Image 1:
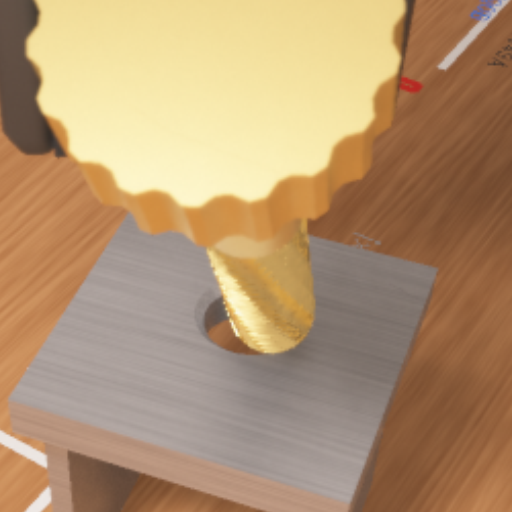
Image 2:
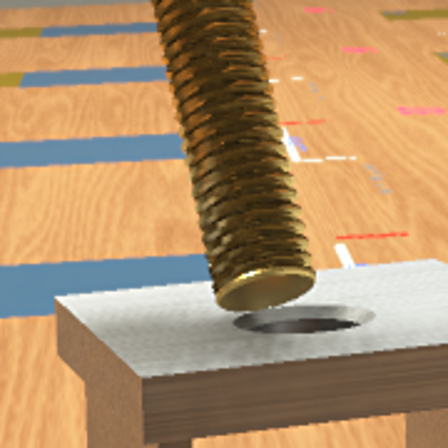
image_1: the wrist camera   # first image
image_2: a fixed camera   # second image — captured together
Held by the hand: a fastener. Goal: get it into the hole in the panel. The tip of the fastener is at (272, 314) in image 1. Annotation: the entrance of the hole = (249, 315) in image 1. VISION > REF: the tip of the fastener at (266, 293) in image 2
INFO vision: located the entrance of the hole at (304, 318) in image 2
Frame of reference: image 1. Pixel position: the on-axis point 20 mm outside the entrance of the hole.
(260, 180)
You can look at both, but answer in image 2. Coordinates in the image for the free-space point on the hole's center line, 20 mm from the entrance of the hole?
(296, 104)
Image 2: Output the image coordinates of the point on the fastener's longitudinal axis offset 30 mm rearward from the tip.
(203, 7)
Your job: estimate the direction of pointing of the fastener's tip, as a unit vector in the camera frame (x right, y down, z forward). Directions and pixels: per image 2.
[0.25, 0.86, -0.45]
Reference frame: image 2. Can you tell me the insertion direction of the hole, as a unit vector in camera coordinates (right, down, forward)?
[0.03, 1.00, 0.02]
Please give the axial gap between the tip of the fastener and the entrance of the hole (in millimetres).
2.5 mm
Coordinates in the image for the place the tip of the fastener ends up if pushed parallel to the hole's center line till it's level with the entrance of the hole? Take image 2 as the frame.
(267, 319)
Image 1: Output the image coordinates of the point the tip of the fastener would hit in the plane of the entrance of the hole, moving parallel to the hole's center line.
(271, 329)
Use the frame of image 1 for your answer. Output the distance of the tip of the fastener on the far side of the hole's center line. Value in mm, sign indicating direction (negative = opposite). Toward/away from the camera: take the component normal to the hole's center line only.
-2.1
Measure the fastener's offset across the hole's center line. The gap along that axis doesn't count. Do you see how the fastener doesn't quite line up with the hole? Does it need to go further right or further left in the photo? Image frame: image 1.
It needs to go further left.
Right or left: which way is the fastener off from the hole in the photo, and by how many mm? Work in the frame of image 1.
Right, 2.7 mm
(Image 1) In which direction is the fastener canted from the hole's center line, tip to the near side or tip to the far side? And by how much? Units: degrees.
Far side, 30.5 degrees
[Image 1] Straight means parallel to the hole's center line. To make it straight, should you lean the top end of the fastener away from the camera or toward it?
away
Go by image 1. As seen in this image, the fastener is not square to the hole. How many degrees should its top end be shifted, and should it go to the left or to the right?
5.2 degrees, to the right
